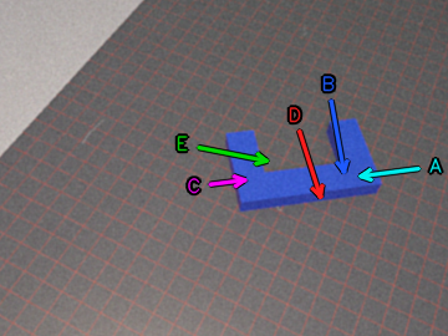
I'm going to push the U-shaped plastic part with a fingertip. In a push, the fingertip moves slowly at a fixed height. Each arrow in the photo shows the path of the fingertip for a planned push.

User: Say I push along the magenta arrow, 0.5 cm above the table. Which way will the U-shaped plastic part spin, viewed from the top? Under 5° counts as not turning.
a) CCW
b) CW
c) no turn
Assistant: c
